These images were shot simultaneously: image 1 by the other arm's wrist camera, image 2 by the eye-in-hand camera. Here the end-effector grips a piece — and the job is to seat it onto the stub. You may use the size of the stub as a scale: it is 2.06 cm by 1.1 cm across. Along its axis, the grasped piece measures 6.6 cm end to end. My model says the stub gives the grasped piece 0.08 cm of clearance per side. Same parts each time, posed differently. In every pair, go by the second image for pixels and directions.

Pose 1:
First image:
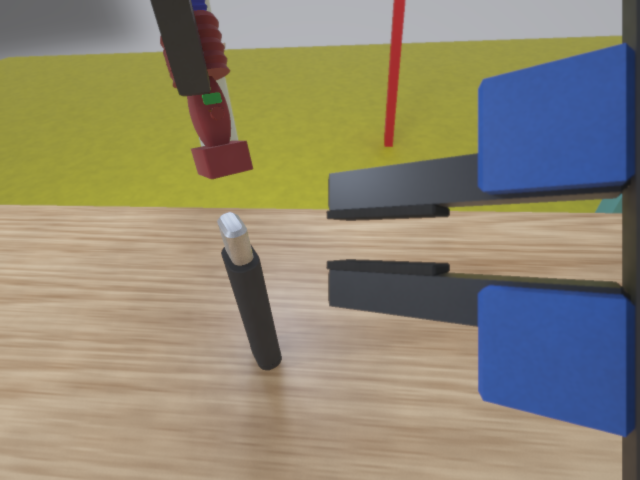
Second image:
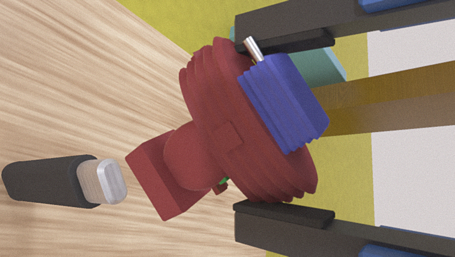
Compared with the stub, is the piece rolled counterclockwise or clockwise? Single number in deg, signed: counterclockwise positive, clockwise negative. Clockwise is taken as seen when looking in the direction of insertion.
2

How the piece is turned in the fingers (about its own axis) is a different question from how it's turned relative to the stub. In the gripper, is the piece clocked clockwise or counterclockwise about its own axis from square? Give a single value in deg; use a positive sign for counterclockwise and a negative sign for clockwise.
19

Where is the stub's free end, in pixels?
(115, 181)

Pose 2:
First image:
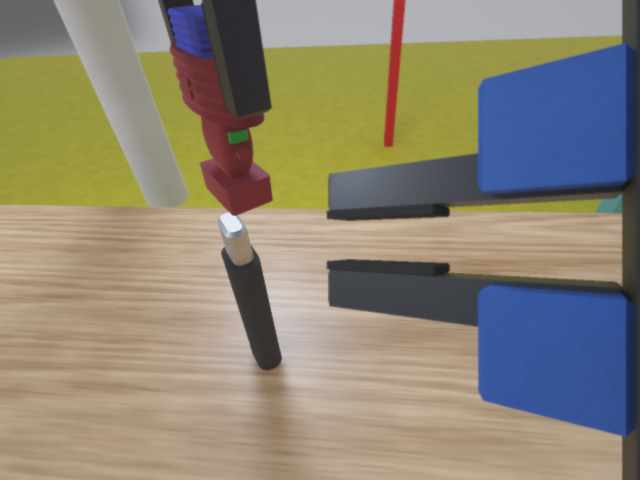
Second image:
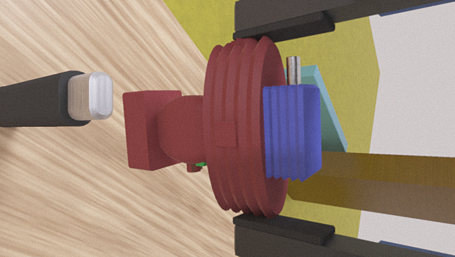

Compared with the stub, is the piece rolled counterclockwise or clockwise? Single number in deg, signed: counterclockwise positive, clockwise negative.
6

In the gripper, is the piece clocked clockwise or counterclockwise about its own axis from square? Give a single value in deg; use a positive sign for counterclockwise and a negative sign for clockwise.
6

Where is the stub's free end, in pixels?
(104, 95)

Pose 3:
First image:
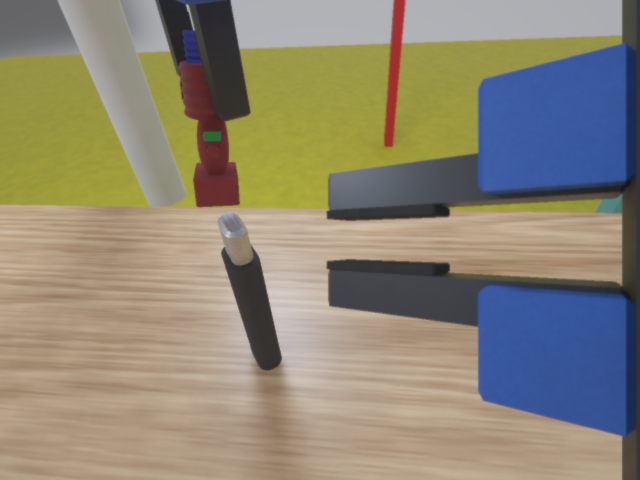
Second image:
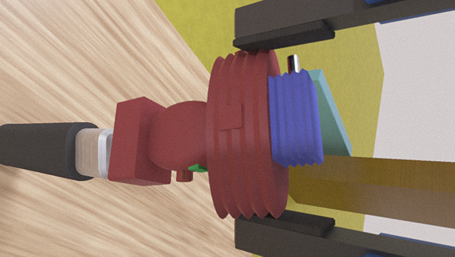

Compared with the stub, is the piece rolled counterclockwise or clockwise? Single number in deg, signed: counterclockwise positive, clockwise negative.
-16

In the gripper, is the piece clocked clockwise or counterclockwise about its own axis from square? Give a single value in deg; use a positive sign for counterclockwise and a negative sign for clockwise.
-16

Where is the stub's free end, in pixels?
(114, 154)

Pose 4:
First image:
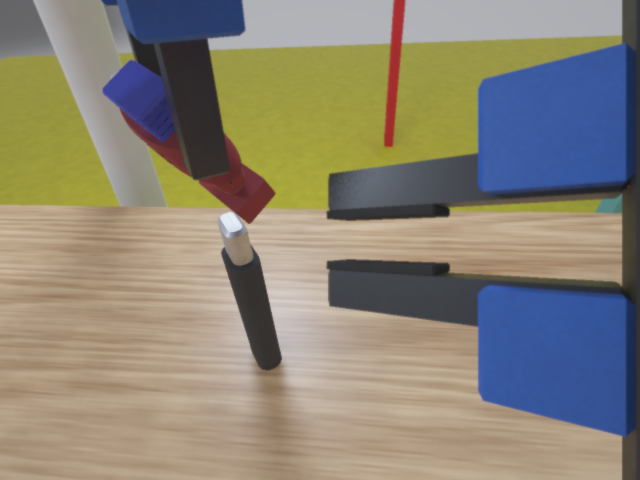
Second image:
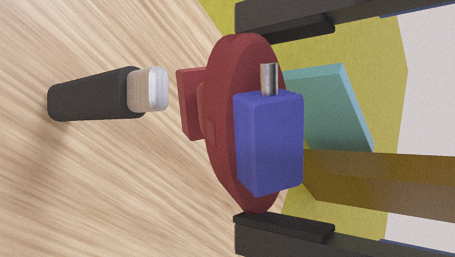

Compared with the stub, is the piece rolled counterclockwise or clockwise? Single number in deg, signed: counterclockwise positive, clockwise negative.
14

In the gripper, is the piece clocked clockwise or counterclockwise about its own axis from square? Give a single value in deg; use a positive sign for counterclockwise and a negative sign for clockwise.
10

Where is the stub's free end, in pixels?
(161, 88)

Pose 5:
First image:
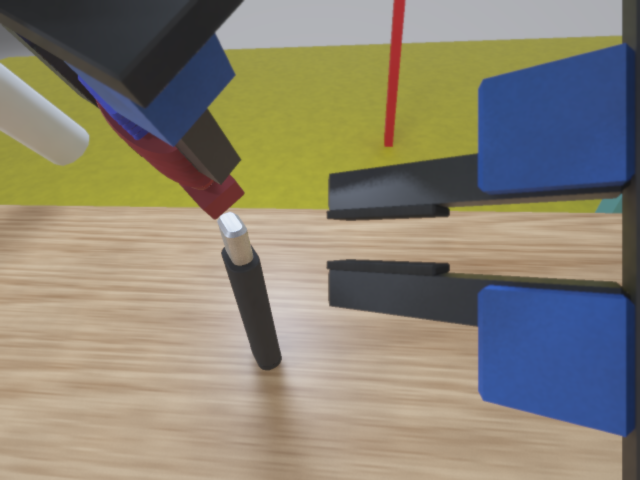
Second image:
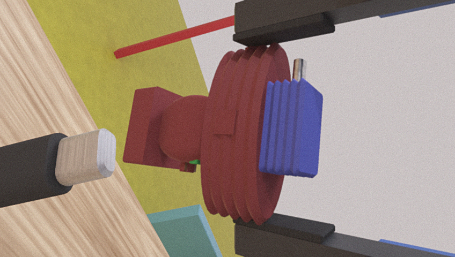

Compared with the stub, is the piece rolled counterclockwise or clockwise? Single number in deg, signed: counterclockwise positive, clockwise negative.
10

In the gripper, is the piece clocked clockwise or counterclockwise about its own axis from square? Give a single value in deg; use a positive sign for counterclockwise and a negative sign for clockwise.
-12

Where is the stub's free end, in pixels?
(110, 151)

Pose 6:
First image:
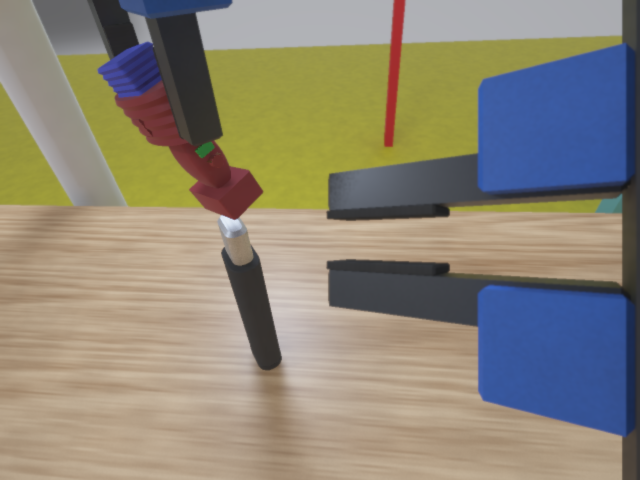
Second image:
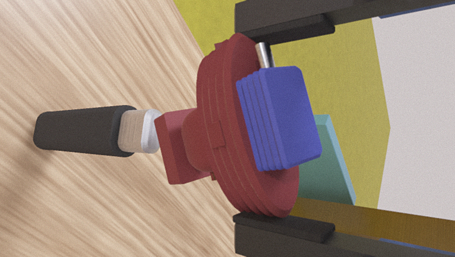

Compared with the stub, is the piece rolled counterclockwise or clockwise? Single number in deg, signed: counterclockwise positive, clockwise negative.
18

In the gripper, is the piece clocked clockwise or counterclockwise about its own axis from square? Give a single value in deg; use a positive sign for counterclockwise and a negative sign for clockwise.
10

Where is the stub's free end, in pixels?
(155, 131)
